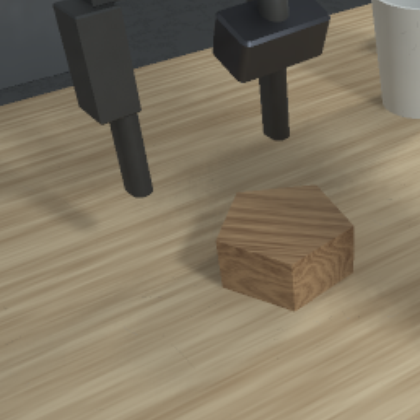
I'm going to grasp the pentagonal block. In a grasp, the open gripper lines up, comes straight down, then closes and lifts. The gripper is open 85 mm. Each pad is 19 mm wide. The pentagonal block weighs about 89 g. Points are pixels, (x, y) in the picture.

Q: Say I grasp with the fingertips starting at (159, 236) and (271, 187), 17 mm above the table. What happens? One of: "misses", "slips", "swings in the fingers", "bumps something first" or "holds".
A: misses
